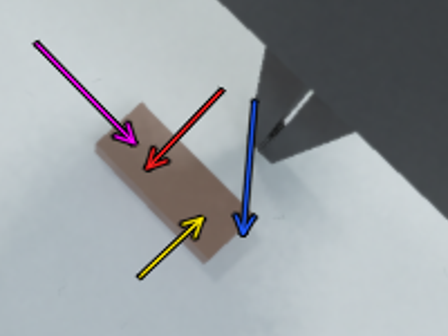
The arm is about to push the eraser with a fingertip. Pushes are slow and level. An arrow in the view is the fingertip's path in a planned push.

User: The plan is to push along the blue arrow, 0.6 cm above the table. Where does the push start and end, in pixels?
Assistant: From [254, 101] to [243, 233]

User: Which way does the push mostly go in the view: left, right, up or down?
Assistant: down

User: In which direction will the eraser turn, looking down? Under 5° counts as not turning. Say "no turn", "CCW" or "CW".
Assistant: CW
